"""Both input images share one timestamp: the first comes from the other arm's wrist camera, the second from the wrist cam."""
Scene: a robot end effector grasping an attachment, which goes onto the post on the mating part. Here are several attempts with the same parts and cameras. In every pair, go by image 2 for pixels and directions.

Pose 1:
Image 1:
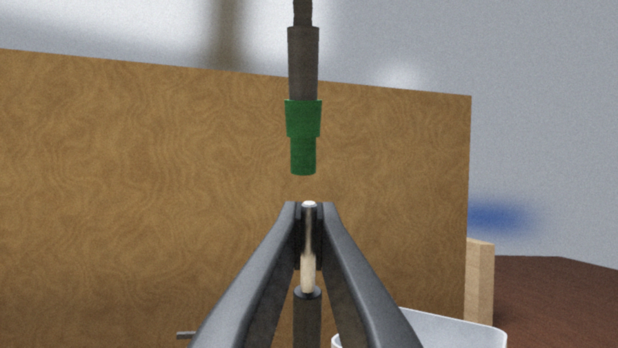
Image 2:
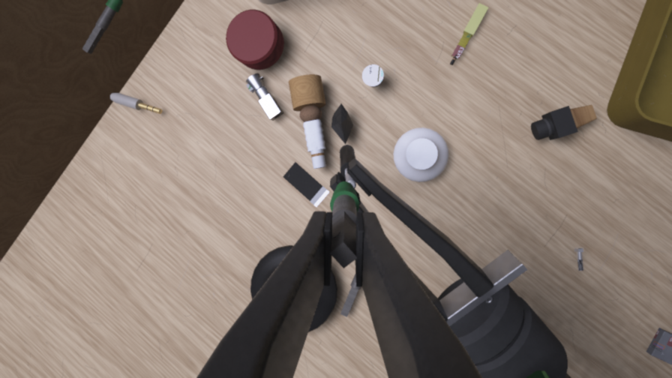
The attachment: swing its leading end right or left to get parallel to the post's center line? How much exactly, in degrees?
left, 1°
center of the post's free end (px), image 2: x=351, y=185
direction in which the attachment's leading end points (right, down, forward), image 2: [0.03, -0.26, 0.97]

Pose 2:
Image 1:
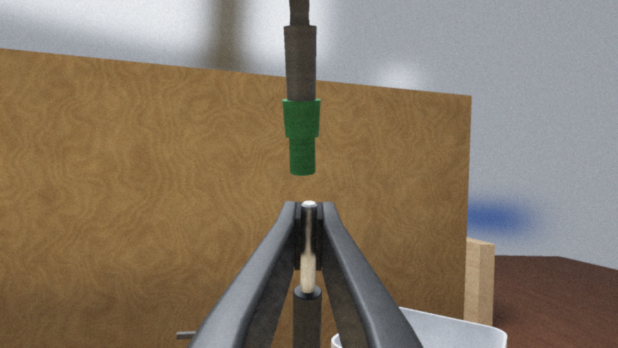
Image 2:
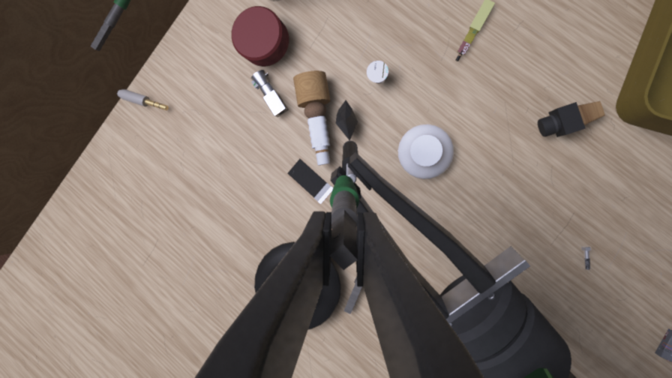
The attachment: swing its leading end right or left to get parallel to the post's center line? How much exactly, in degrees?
0°
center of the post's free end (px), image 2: x=351, y=179
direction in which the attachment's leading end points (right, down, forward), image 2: [0.02, -0.31, 0.95]

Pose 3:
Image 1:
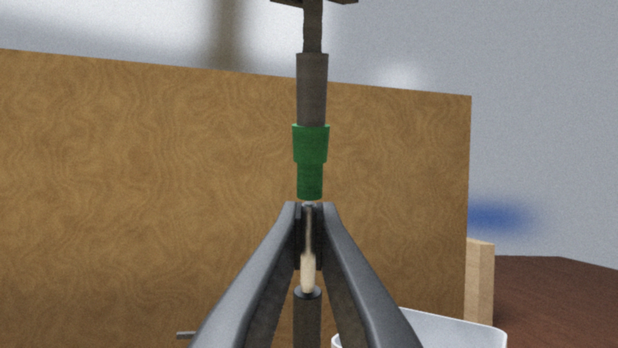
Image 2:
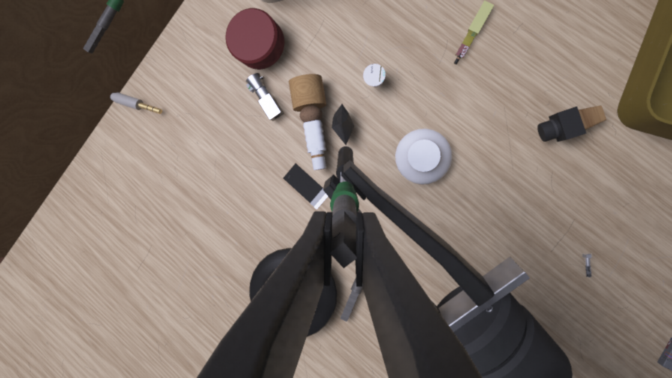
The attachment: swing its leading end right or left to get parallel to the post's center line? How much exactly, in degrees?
0°
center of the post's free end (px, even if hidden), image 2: x=345, y=188
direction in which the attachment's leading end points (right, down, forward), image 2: [0.03, -0.26, 0.97]

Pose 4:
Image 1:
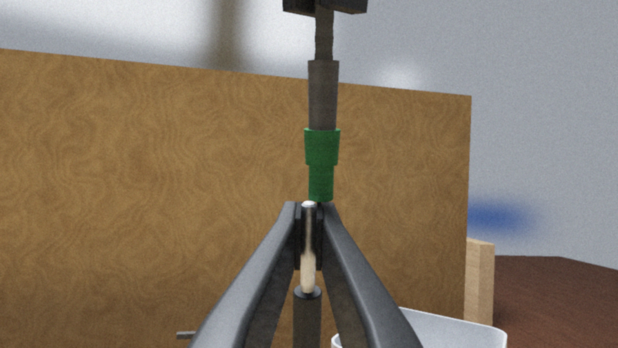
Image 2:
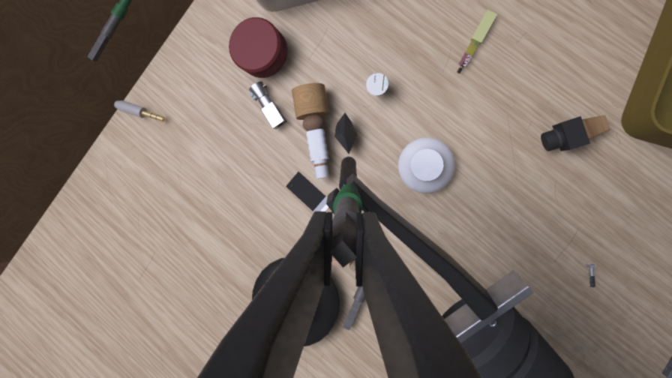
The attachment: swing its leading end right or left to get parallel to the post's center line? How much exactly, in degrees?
left, 1°
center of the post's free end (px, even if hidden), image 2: x=348, y=203
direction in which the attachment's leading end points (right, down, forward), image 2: [0.06, -0.24, 0.97]
